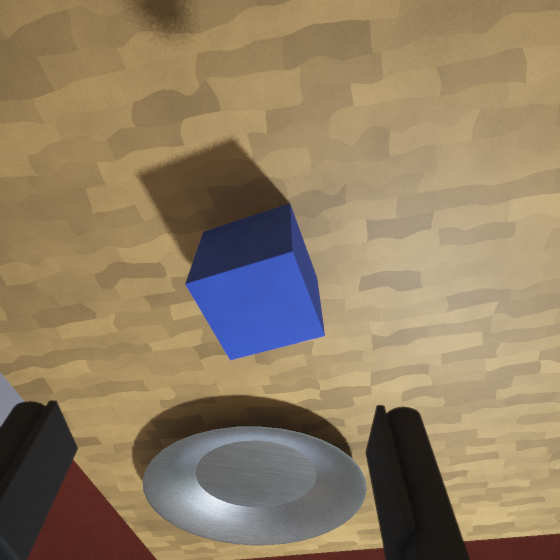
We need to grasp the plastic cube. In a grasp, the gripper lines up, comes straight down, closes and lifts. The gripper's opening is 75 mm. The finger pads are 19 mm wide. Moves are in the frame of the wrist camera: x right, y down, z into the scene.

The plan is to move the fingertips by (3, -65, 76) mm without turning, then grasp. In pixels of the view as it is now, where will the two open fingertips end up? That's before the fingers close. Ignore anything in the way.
(167, 214) and (338, 217)

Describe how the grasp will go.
A finger catches its edge, and pushes it aside.

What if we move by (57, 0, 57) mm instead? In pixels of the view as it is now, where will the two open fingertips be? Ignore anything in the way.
(290, 371) and (481, 374)

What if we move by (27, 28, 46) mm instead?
(209, 454) and (414, 457)

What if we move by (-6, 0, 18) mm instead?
(80, 402) and (335, 406)

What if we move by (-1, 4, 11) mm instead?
(86, 424) and (358, 427)

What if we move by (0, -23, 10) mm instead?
(87, 329) and (362, 333)

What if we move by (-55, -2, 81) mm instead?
(42, 355) and (208, 357)

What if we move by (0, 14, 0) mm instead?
(69, 480) and (370, 484)
